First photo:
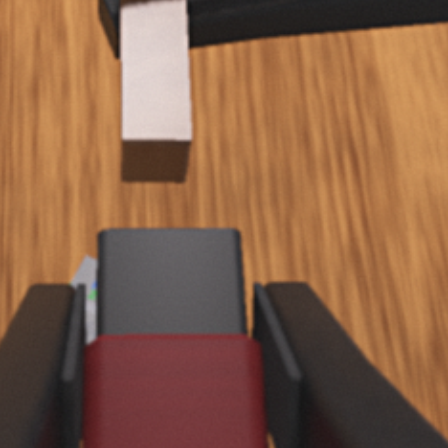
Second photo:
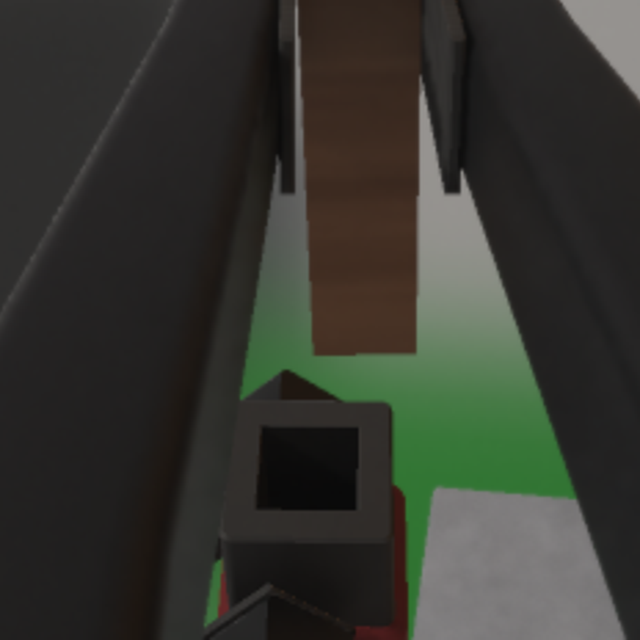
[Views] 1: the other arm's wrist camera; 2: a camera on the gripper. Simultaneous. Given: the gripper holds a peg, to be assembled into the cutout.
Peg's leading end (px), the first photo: (155, 164)
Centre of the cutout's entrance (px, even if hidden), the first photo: (167, 265)
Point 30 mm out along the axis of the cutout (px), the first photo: (162, 100)
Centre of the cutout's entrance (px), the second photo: (308, 466)
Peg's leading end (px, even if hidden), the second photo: (362, 320)
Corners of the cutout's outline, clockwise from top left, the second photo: (262, 425), (358, 426), (357, 509), (256, 508)
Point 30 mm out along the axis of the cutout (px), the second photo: (297, 280)
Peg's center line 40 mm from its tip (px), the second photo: (357, 15)
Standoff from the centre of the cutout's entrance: 22.8 mm
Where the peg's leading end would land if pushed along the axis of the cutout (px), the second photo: (366, 458)
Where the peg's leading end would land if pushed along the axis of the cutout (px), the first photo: (158, 290)

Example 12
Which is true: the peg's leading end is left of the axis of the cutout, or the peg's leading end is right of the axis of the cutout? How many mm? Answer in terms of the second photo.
Right, 6.6 mm

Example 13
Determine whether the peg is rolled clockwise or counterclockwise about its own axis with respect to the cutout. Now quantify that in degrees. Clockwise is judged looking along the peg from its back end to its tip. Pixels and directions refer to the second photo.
Counterclockwise, 2 deg

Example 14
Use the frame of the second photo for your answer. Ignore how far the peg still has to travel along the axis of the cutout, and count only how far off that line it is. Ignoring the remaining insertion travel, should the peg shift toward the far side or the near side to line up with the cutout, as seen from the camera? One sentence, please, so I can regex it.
It should shift toward the near side.

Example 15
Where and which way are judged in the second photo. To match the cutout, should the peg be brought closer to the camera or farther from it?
Closer

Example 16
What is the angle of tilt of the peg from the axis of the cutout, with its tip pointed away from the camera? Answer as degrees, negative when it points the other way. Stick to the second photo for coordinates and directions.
0

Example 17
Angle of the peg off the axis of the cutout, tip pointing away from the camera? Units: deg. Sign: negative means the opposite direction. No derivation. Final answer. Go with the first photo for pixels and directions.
0

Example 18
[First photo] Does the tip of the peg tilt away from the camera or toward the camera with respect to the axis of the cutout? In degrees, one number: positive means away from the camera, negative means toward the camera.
0
